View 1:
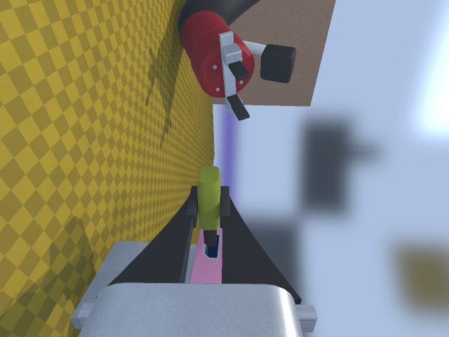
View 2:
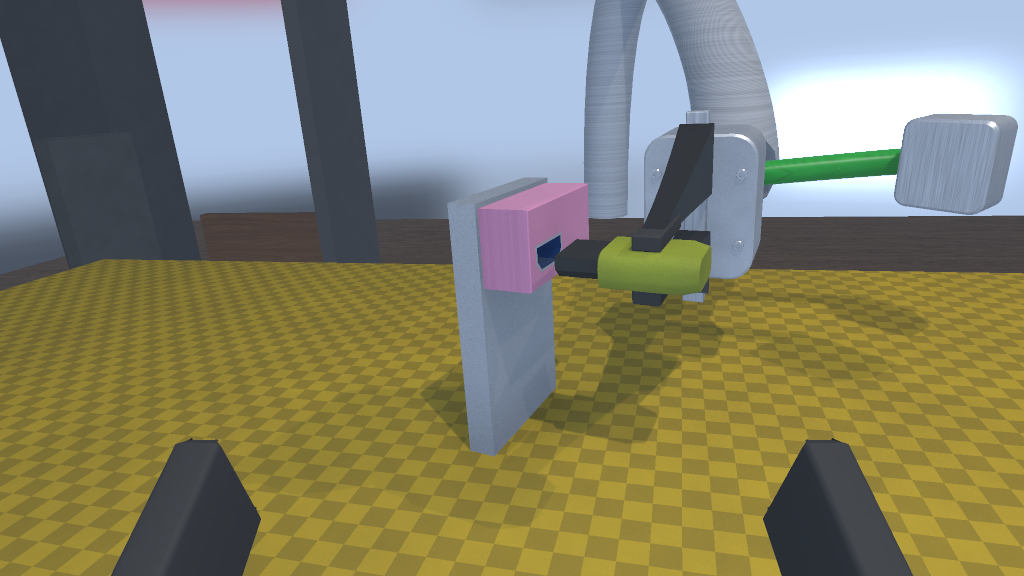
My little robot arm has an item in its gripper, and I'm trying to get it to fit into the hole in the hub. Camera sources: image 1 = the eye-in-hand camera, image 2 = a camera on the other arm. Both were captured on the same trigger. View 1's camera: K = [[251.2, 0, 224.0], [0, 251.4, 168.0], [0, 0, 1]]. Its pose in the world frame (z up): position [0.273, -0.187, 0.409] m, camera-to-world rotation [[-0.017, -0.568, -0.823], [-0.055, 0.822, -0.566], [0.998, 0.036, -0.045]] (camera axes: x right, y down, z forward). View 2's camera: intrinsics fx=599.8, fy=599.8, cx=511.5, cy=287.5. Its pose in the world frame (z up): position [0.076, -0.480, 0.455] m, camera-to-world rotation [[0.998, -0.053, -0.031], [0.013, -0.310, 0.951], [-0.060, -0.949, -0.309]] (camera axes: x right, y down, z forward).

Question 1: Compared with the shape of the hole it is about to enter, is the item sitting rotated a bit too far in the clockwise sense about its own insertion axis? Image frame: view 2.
No
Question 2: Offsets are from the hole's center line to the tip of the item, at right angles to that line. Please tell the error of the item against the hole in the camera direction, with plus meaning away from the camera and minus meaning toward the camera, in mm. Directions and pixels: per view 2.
-2 mm
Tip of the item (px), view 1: (210, 235)
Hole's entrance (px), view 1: (212, 245)
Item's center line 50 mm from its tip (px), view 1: (209, 178)
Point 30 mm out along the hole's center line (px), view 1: (211, 214)
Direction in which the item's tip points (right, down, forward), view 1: [-0.01, 0.87, 0.49]
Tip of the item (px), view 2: (565, 258)
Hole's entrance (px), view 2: (549, 252)
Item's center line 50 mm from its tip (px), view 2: (696, 267)
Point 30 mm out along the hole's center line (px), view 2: (622, 257)
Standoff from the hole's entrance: 8 mm
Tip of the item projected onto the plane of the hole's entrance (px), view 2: (547, 256)
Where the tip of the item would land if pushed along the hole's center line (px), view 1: (210, 243)
